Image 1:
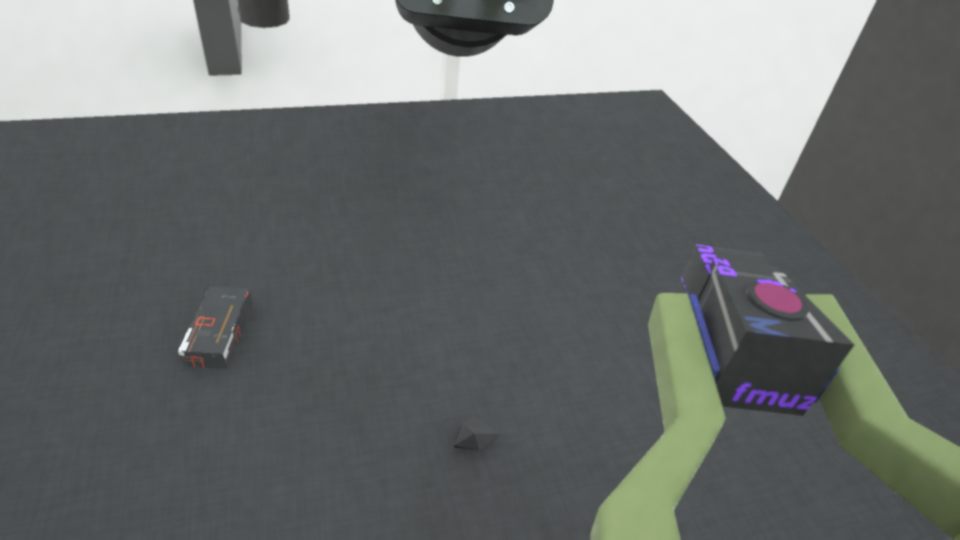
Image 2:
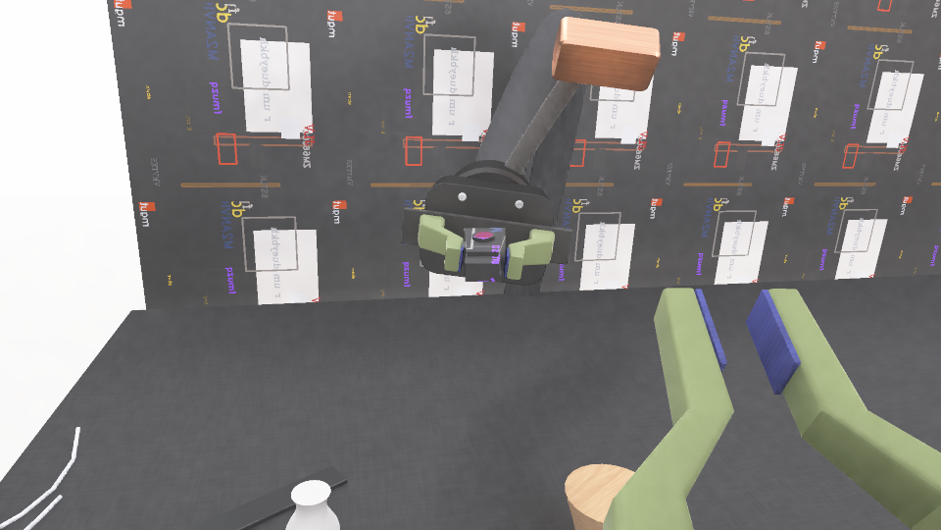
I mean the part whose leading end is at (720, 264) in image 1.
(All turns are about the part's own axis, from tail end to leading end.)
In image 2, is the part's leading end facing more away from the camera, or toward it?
Toward

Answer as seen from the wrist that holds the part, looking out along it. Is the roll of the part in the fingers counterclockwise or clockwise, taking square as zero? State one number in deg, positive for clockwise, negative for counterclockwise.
8.8
